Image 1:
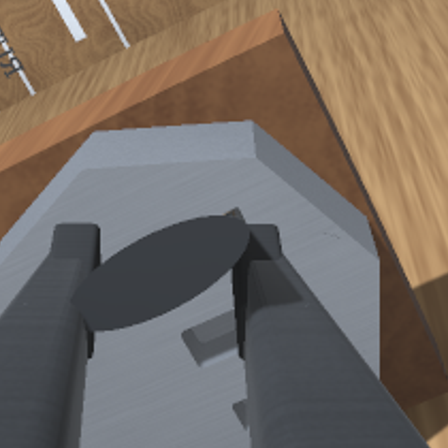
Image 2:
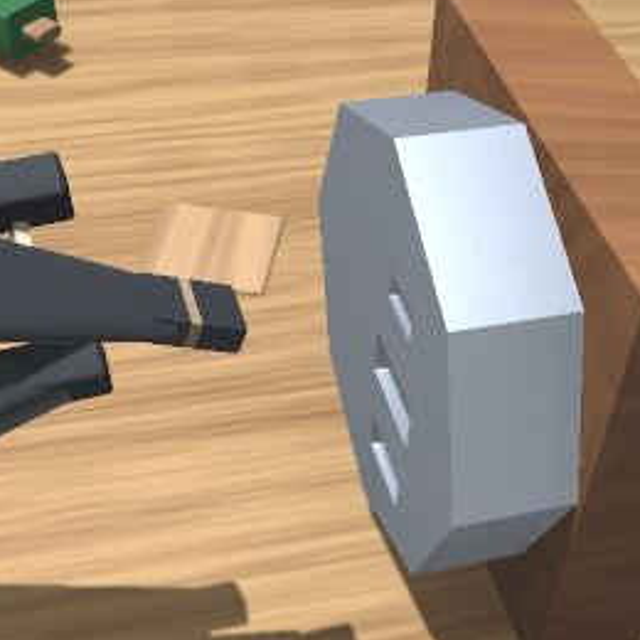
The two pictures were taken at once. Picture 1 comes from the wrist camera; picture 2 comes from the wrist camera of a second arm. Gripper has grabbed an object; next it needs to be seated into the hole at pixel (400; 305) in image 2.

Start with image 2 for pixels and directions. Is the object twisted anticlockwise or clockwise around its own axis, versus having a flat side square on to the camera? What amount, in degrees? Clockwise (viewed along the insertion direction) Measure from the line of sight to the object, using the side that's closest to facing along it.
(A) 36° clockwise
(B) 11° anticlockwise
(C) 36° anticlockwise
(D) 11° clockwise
A

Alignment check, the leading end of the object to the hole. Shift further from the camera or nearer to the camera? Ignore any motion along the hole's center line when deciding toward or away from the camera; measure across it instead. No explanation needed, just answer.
Further

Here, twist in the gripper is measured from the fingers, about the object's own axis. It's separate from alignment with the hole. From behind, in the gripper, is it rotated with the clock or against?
against

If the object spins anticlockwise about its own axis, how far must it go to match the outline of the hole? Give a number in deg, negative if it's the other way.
-3

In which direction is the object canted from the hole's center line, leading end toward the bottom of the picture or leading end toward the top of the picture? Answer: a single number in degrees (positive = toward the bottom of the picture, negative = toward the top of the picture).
15

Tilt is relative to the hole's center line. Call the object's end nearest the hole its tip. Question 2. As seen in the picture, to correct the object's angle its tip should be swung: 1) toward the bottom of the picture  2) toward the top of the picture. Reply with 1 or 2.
2

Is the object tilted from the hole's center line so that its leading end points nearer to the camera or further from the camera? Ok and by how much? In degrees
Further, 14°

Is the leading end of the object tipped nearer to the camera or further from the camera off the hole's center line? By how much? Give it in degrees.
Further, 14°
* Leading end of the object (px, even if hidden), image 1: [216, 232]
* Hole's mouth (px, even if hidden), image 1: [189, 254]
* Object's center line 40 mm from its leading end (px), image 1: [167, 266]
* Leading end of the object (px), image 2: [235, 319]
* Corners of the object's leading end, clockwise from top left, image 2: [232, 287], [248, 329], [239, 352], [224, 309]
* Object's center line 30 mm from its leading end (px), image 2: [16, 290]
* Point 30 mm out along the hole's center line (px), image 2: [216, 332]
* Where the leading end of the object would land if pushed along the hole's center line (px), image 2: [432, 290]
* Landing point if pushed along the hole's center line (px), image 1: [216, 167]

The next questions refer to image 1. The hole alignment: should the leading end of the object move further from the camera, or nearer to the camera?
Further
